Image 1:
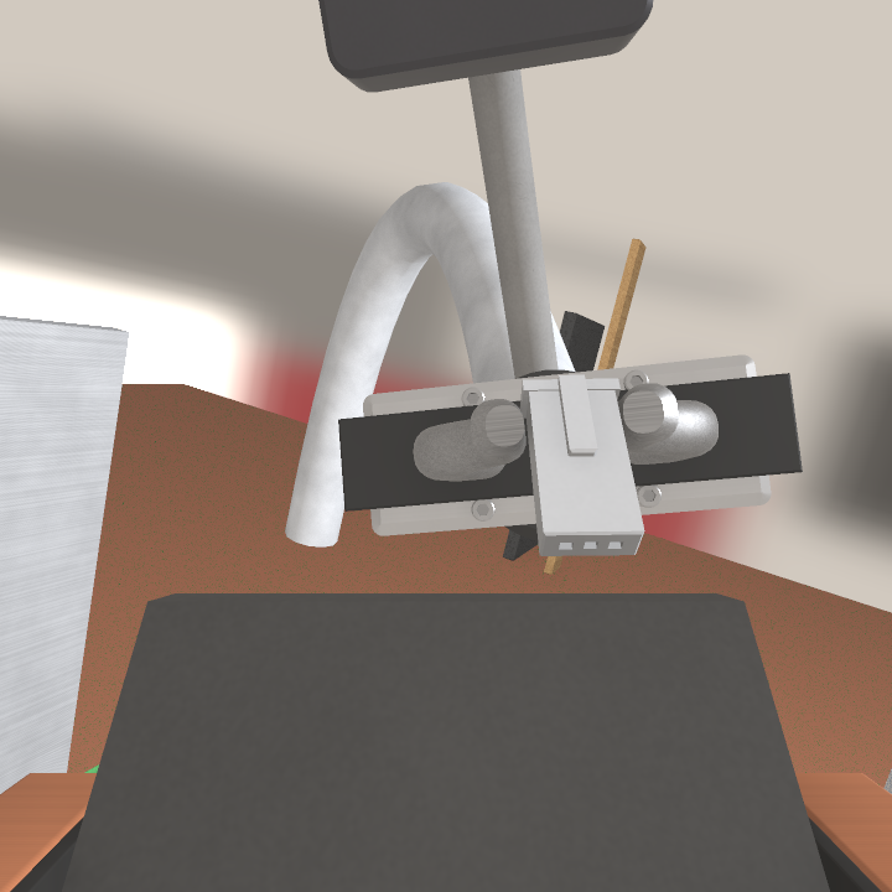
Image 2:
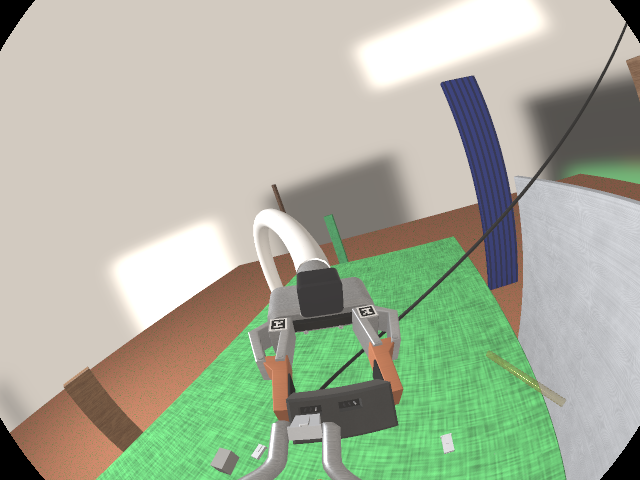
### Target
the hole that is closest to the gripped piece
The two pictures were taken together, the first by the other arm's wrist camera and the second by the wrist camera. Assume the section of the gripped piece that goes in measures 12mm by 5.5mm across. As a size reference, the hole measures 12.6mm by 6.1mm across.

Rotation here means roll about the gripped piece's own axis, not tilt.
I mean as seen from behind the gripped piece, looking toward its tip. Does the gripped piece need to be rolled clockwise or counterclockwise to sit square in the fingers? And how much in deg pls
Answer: clockwise, 7 degrees
